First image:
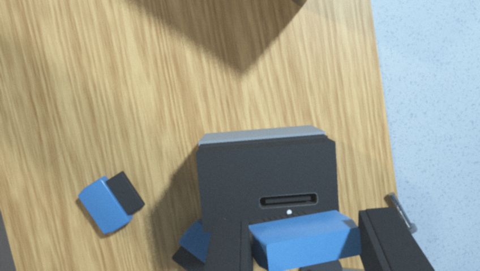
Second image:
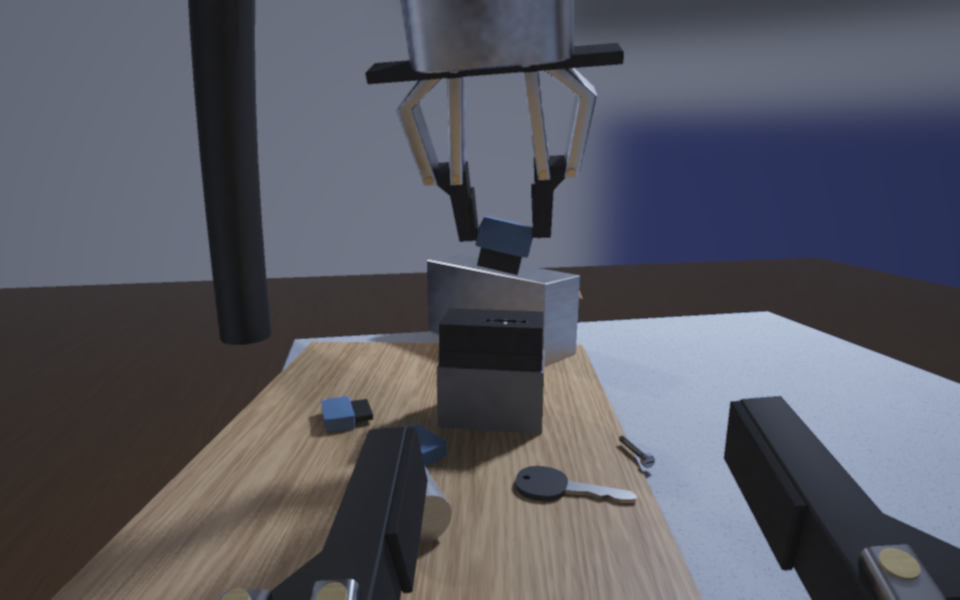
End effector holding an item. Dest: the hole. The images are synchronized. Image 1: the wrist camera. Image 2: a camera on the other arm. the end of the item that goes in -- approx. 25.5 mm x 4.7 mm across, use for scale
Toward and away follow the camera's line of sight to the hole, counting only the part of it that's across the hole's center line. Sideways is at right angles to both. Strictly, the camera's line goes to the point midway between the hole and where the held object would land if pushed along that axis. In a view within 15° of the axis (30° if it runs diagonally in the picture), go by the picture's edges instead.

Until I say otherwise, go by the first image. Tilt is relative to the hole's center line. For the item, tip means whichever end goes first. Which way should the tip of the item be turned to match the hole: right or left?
Right
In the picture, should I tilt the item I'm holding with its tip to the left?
No
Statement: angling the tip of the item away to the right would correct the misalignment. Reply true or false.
true
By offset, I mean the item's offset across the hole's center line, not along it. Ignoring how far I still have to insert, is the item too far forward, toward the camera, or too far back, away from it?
It's too far forward.
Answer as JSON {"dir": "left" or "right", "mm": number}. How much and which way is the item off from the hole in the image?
{"dir": "left", "mm": 5.2}
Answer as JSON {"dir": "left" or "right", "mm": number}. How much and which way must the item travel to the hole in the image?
{"dir": "right", "mm": 5.2}
